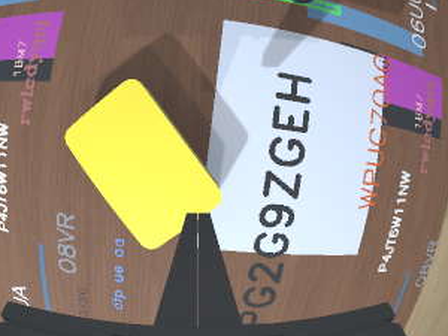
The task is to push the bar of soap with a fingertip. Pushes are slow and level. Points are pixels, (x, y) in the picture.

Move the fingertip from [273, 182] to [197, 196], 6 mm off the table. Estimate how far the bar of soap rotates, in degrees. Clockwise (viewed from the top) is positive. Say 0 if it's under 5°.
12

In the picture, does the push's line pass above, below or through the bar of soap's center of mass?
Below it

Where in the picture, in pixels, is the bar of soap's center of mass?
[143, 164]
